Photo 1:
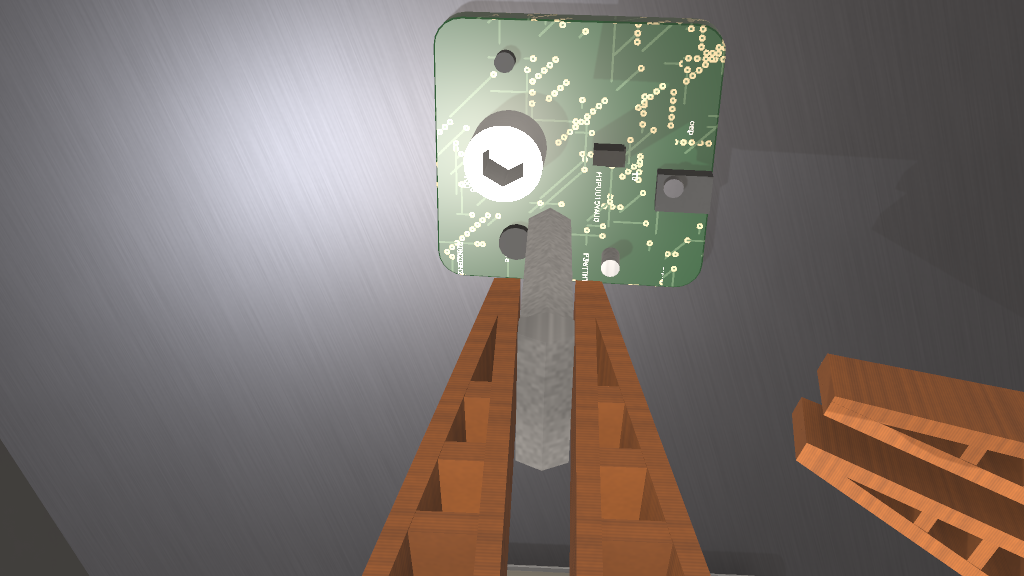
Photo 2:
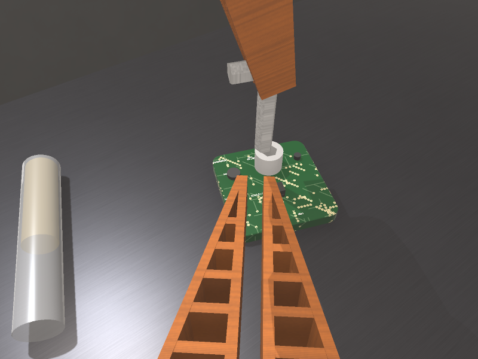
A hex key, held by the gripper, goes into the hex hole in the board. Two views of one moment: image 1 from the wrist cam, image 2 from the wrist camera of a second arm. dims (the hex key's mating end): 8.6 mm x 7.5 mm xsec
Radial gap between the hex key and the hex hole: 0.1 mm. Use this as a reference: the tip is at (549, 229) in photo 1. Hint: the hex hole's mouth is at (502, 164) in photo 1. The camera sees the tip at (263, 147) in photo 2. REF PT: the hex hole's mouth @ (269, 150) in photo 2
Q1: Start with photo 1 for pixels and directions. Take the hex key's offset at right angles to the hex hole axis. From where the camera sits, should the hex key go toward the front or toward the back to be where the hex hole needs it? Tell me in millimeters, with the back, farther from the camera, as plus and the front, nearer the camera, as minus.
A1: -4.6 mm
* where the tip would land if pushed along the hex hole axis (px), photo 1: (554, 202)
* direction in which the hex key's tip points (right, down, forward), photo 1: [0.05, -0.43, 0.90]
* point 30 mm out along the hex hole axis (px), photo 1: (481, 222)
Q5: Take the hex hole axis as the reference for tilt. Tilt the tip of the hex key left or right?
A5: Right
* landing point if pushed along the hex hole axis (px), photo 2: (262, 166)
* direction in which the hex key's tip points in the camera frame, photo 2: [0.00, 0.61, 0.79]
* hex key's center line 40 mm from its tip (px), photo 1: (546, 336)
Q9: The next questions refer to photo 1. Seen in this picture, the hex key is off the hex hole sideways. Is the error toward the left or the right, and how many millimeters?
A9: Toward the right, 11.4 mm
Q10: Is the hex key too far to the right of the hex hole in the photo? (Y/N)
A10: Y
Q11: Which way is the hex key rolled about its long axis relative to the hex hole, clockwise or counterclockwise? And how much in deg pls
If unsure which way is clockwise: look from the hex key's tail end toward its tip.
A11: 0 degrees
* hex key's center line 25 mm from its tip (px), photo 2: (266, 107)
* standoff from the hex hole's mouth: 13.8 mm
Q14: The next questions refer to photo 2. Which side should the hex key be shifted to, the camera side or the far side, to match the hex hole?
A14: The far side, 11.9 mm.
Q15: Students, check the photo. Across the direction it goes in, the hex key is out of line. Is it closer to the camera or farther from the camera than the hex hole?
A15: Closer
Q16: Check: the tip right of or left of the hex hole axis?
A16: left
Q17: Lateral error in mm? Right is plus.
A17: -3.1 mm
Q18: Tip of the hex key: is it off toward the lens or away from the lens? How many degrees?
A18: Away from the lens, 3°
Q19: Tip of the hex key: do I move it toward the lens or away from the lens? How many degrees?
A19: Toward the lens, 3°
